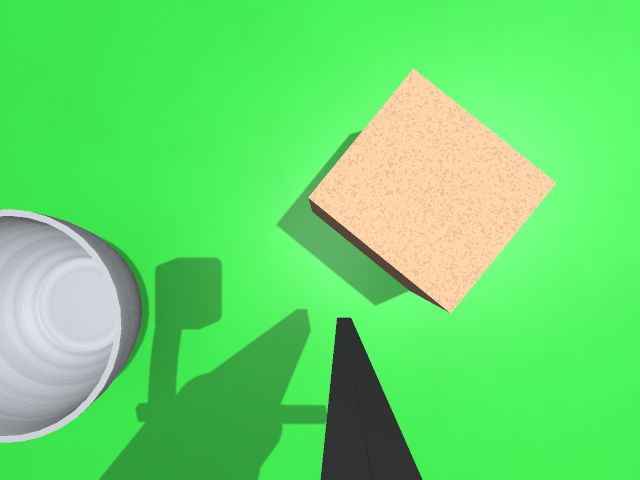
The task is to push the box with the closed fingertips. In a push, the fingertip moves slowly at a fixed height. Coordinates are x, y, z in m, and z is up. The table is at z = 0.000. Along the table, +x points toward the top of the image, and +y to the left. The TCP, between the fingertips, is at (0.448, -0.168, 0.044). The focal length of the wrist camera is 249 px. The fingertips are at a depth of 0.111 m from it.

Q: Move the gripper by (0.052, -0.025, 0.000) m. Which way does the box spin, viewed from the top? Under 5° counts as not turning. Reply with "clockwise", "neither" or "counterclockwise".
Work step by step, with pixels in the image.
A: The push goes from (343, 329) to (398, 212).
In the image, it goes mostly up.
The center of mass is at (411, 200). Projected to the push's height, it's at (426, 192).
The push's line passes left of the center of mass.
Pushing up, left of the center of mass, turns it clockwise.
Answer: clockwise

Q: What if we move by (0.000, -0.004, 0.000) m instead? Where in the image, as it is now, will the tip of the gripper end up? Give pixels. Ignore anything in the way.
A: (351, 329)
